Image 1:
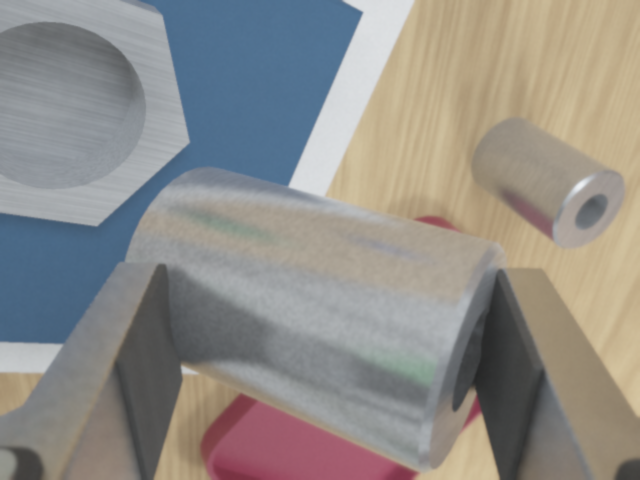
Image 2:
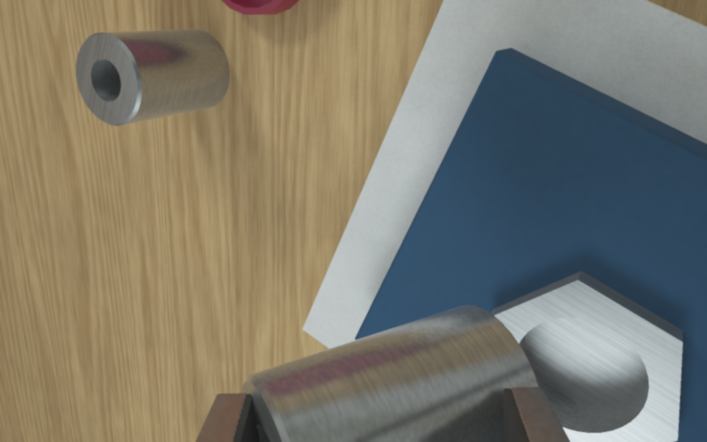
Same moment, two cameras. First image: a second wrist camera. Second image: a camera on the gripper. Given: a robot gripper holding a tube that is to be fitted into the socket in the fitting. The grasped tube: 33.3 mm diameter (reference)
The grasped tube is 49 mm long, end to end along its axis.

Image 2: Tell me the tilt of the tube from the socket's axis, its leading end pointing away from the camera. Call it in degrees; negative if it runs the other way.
-13
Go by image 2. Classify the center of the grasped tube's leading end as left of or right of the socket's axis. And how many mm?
left, 18.2 mm
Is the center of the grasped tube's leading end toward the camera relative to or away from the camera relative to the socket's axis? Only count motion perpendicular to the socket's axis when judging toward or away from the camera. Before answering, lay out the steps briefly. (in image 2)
Image 2: leading end at (486, 380), socket at (577, 376)
Image 1: leading end at (193, 261), socket at (57, 111)
Let g be the gap along the axis, d the offset away from image 2's camera, and s the offset to the right in image 2
s ≈ -18.2 mm
In image 2 it looks 7.3 mm out along the axis: 0.52 g + 0.85 d + 0.09 s = 7.3
In image 1 it looks 29.1 mm out along the axis: 0.38 g - 0.88 d - 0.29 s = 29.1
Solving: g = 36.0 mm, d = -11.5 mm
Answer: toward
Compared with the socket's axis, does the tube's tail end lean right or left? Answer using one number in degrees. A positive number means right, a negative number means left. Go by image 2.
-33
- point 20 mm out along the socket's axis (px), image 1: (71, 156)
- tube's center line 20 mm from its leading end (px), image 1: (291, 296)
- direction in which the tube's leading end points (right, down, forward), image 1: [-0.87, -0.26, 0.42]
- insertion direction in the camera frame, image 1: [-0.43, -0.53, 0.73]
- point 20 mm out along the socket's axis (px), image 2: (564, 419)
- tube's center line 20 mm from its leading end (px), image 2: (408, 411)
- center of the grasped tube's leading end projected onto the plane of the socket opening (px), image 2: (524, 311)
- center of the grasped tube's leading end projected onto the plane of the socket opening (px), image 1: (146, 169)
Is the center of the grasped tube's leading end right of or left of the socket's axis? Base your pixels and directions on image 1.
right
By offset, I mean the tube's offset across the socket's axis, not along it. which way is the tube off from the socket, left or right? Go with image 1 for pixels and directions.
right
